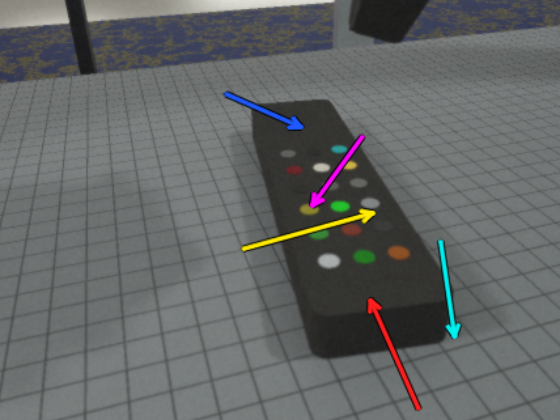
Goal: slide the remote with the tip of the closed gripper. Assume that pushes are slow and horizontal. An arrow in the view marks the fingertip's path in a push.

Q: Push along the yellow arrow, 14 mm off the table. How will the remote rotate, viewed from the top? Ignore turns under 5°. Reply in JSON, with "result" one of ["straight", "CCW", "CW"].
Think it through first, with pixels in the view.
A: The push goes from (243, 248) to (372, 213).
In the view, it goes mostly right.
The center of mass is at (323, 190). Projected to the push's height, it's at (323, 181).
The push's line passes below the center of mass.
Pushing right, below the center of mass, turns it counterclockwise.
Answer: {"result": "CCW"}
